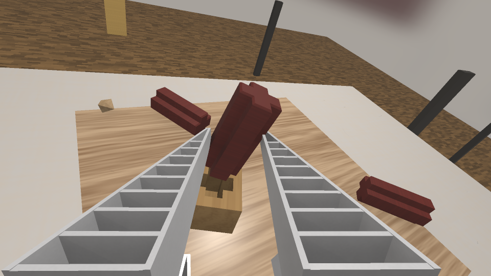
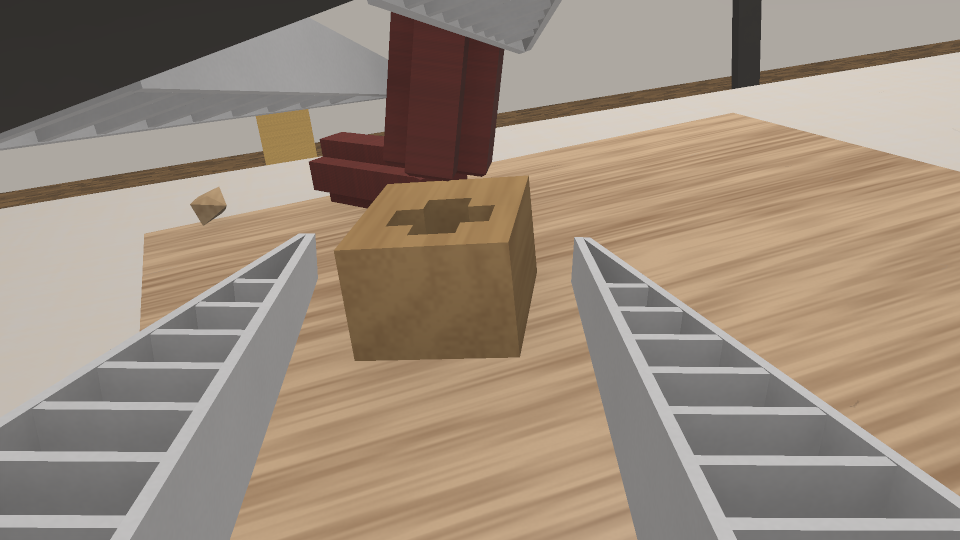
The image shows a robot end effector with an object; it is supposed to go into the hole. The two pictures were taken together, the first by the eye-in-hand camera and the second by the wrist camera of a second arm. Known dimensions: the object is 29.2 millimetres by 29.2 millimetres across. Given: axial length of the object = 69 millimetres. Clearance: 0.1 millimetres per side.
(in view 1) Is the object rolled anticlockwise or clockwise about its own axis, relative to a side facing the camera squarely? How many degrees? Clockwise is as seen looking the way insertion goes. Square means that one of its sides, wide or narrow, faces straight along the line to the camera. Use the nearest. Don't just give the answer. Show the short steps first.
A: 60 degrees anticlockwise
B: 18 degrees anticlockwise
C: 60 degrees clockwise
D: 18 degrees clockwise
Across its tip, its midline runs from [202, 159] to [234, 170]
Square to the camera, that would run from [203, 156] to [233, 174]
So it's rolled about 18° anticlockwise
Answer: B
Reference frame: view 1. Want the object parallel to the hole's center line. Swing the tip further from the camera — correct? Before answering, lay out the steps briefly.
If it were straight, the object would be seen about 44° from end-on
It's seen about 47° from end-on
Its rear end leans 47 - 44 = 3° further from the camera, so its tip points nearer to the camera
Answer: yes
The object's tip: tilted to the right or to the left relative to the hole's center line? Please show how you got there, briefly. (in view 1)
Tip at [218, 165]
50 mm back along its center line: [247, 117]
If it were straight, that would be at [232, 113]
The difference has a component of 15.5 px to the right
At about 1.52 px/mm, that's 15.5 / 1.52 = 10.2 mm
Its rear end leans asin(10.2 / 50) = 12° that way, so its tip points to the left
Answer: left
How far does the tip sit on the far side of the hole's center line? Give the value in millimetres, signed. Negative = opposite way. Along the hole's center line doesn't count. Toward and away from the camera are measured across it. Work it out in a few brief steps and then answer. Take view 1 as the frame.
View 1: tip at [218, 165], hole at [215, 181]
View 2: tip at [438, 164], hole at [441, 215]
Let g be the gap along the axis, d the offset away from view 1's camera, and s the offset to the right in view 1
s ≈ -1.0 mm
In view 1 it looks 13.0 mm out along the axis: 0.64 g + 0.77 d = 13.0
In view 2 it looks 14.4 mm out along the axis: 0.95 g + 0.3 d - 0.11 s = 14.4
Solving: g = 13.2 mm, d = 5.9 mm
Answer: 5.9
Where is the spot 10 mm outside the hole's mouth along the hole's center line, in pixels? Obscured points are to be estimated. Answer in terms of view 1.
[217, 173]
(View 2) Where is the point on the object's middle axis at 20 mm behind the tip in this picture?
[443, 95]
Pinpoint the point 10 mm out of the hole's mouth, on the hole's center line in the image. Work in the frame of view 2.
[436, 181]
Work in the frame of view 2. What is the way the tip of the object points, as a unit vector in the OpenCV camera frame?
[-0.10, 0.91, 0.41]
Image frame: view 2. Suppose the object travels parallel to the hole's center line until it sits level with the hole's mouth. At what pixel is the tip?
[444, 208]
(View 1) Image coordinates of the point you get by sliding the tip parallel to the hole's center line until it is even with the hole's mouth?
[215, 176]
